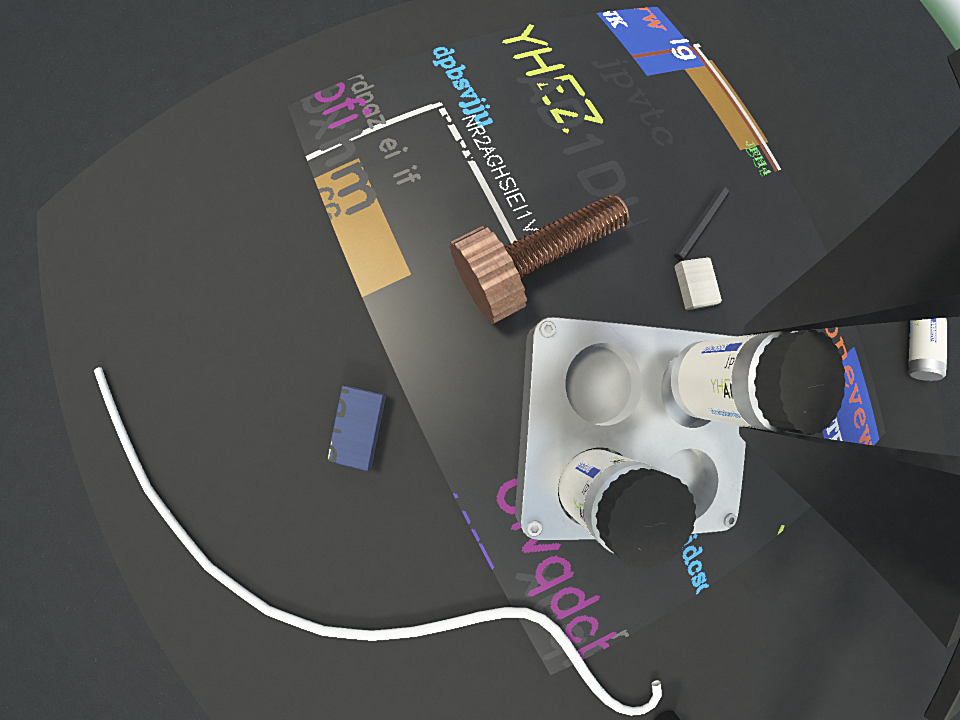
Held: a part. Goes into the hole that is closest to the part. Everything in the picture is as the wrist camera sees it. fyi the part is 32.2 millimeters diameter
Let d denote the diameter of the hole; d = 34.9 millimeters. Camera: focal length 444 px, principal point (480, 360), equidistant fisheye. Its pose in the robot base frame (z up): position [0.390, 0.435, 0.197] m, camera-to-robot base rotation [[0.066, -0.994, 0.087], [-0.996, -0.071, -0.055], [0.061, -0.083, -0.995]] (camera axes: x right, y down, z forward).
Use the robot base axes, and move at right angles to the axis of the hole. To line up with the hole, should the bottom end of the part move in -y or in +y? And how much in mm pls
4 mm -y
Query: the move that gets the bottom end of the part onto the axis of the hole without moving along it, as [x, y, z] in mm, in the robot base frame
[-3.6, -4.2, 0.0]
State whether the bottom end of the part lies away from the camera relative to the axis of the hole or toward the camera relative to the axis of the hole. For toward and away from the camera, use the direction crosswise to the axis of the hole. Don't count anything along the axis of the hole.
Toward
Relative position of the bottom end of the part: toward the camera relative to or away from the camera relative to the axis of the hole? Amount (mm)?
4 mm toward
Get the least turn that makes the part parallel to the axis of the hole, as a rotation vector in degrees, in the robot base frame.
[0, 3, 0]
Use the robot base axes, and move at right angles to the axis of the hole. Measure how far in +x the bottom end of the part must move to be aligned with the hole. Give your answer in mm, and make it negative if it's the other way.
-4
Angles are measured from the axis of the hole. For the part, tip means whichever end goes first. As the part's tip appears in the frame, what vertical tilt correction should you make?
Tip tilted down
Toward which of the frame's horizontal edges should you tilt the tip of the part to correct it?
Toward the bottom edge
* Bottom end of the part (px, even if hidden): (700, 379)
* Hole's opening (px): (694, 389)
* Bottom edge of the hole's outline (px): (695, 427)
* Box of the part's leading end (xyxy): [672, 346, 727, 412]
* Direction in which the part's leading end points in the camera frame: [-0.06, 0.03, 1.00]
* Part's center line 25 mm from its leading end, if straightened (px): (734, 376)
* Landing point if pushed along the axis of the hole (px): (686, 380)
